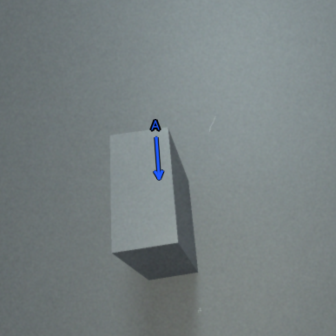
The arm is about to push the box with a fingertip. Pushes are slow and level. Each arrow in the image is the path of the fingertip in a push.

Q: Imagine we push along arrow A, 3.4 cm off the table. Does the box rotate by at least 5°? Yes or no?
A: No

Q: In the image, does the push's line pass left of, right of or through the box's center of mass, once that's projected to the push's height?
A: Through it

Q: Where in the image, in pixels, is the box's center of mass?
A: [157, 209]

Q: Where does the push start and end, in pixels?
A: From [156, 137] to [159, 178]
